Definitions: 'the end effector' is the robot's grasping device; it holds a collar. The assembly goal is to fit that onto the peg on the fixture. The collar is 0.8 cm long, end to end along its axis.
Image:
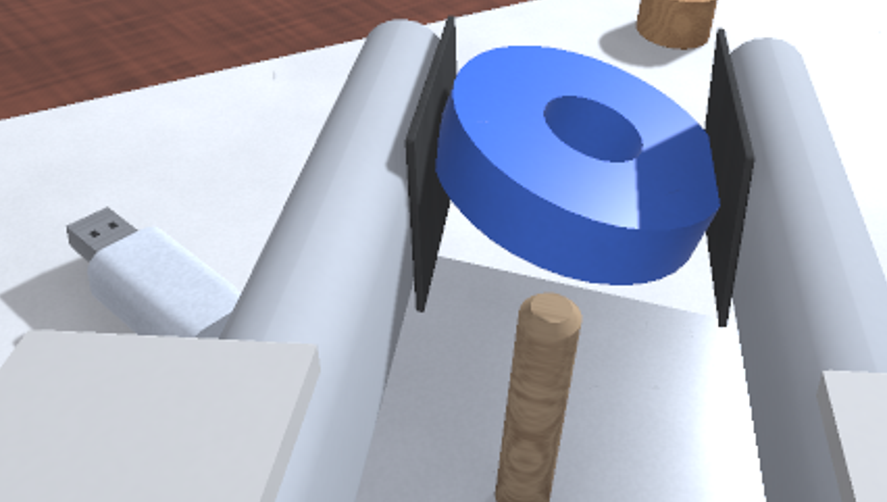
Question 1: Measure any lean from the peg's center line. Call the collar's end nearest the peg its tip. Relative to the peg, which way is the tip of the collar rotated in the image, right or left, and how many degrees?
Left, 13.4 degrees
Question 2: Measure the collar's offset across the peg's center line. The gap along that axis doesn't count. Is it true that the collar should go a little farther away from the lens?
No
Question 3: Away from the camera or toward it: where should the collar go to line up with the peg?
Toward it
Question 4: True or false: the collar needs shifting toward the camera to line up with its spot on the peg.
True
